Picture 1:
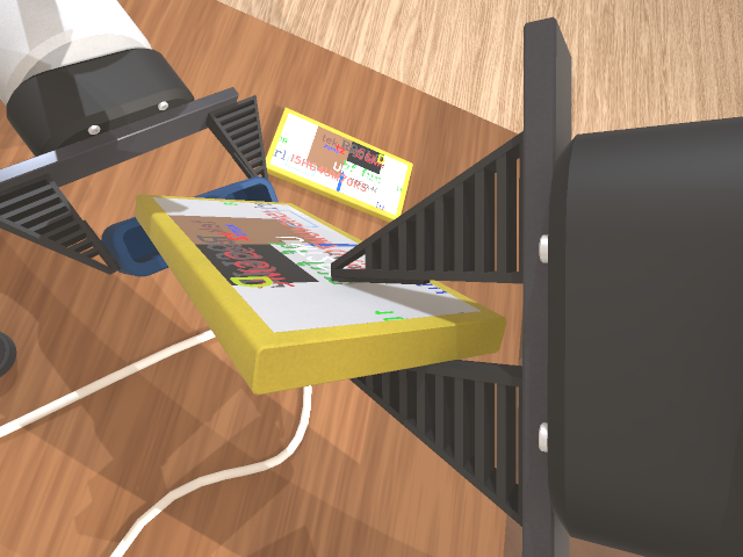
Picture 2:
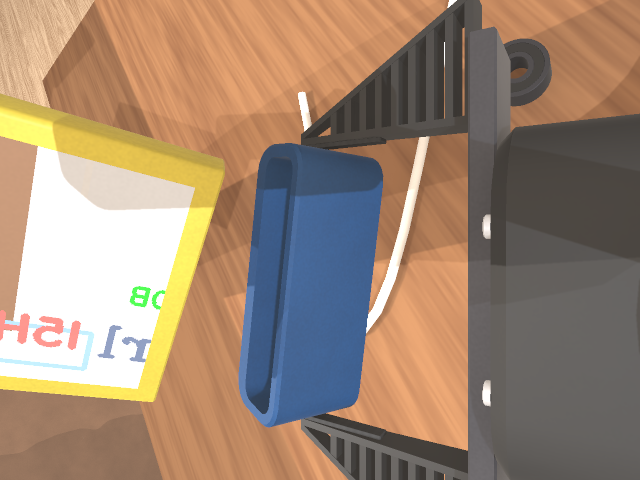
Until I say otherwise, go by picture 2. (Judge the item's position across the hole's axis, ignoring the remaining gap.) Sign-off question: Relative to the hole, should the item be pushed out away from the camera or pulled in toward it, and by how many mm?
Out away from the camera, 3.3 mm
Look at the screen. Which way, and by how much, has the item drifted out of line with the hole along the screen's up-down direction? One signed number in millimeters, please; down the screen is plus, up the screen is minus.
+0.6 mm
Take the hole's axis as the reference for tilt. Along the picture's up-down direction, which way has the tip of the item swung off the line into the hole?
Downward
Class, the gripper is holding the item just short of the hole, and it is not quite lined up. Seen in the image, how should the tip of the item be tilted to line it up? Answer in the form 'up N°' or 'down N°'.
up 13°
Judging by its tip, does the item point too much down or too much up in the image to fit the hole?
down
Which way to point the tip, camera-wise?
Away from the camera.
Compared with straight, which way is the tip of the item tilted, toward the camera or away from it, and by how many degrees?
Toward the camera, 12°
